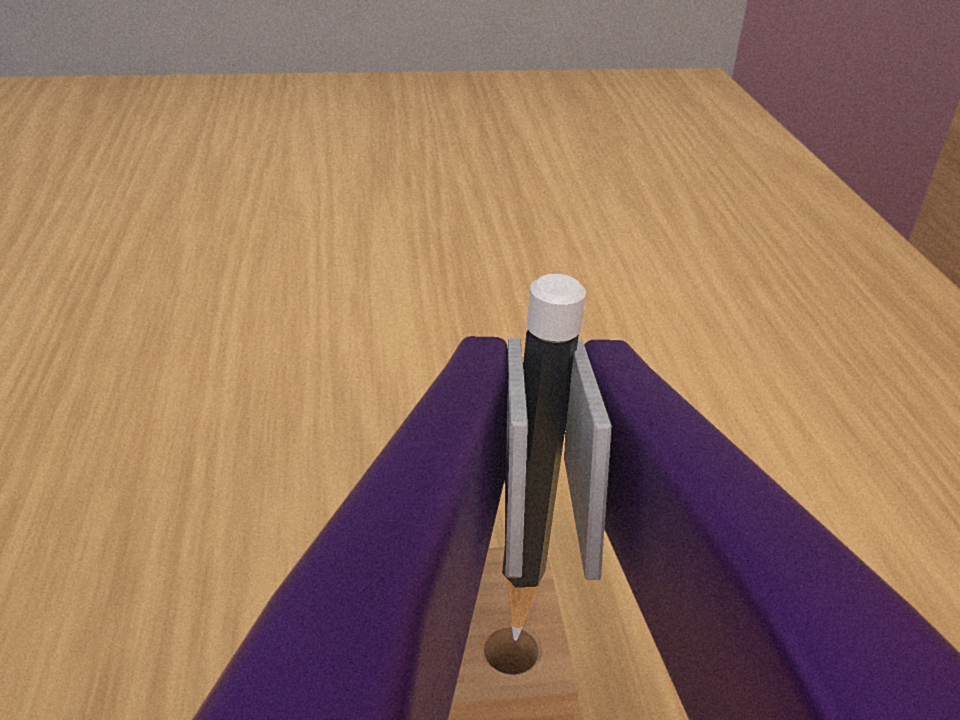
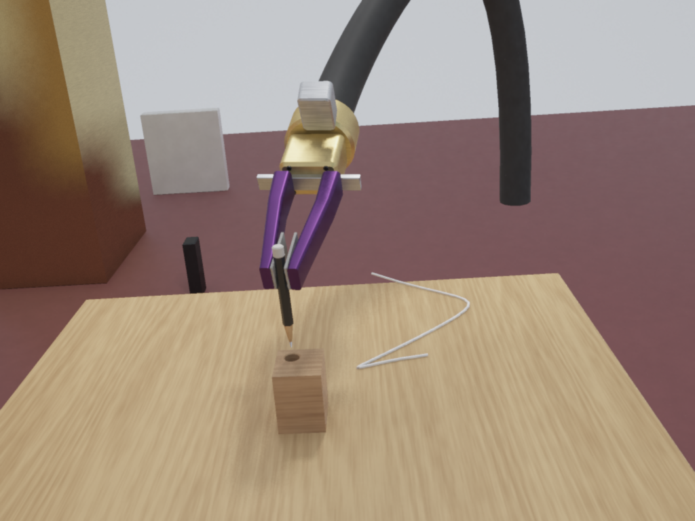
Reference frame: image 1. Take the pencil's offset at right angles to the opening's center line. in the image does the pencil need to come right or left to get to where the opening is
left
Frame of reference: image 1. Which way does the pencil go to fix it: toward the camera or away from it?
Away from the camera, 3.0 mm.
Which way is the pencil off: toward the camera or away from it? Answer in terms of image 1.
Toward the camera, 3.0 mm.
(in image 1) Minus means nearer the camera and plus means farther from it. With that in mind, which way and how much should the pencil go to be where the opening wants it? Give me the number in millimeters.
+3.0 mm
